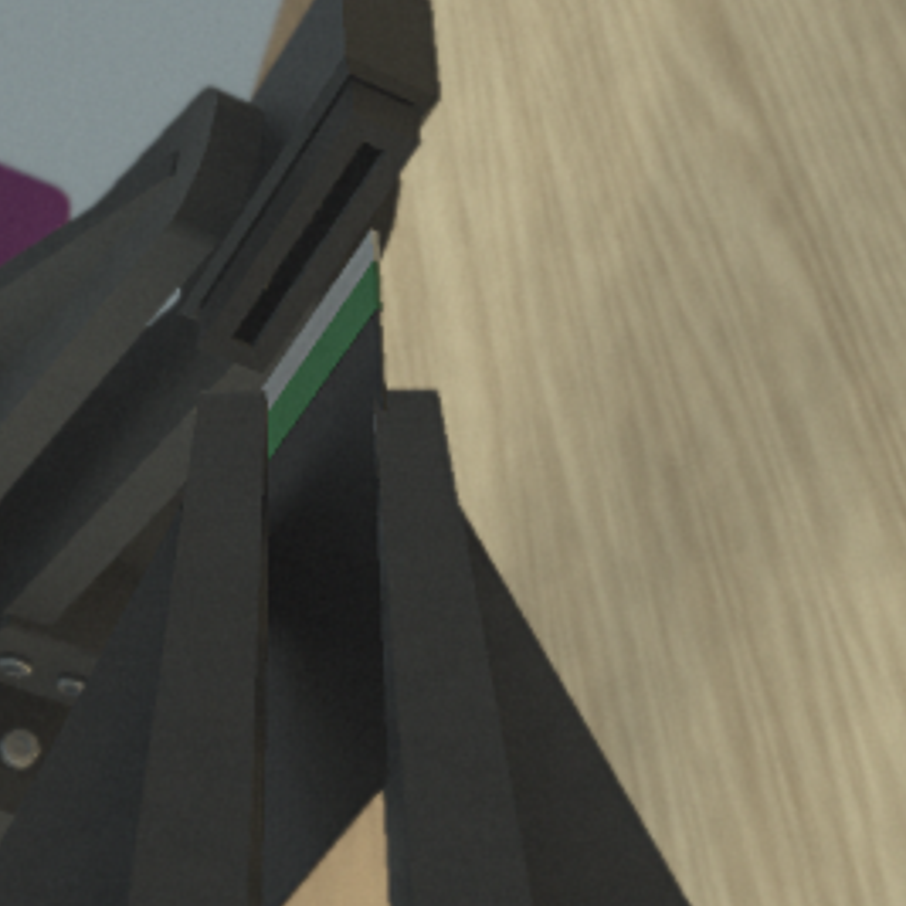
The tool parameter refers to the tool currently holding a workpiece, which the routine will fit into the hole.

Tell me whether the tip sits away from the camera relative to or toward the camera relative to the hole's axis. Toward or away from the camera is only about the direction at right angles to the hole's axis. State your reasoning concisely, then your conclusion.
Tip at (305, 331), hole at (305, 248)
Gap along the axis ≈ 16.8 mm
Pushed straight in, it lands at (304, 210)
Its miss has a component of 38.7 px toward the camera
Scale that way ≈ 8.97 px/mm
Offset = 38.7 / 8.97 = 4.3 mm
Answer: toward
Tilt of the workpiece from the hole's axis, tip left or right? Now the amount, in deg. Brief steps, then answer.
Tip at (305, 331)
50 mm back along its center line: (314, 816)
If it were straight, that would be at (310, 816)
The difference has a component of 3.9 px right
At about 15.23 px/mm, that's 3.9 / 15.23 = 0.3 mm
Its rear end leans asin(0.3 / 50) = 0° that way
Answer: 0°
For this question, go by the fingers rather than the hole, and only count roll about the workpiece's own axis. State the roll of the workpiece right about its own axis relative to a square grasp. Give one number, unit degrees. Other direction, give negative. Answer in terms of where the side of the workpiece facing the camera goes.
29
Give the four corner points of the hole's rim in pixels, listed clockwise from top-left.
(364, 144), (383, 152), (251, 346), (233, 339)
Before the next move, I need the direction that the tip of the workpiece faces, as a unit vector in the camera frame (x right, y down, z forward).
[-0.03, -0.61, 0.80]
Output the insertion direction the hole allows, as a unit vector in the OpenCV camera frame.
[-0.02, -0.61, 0.79]
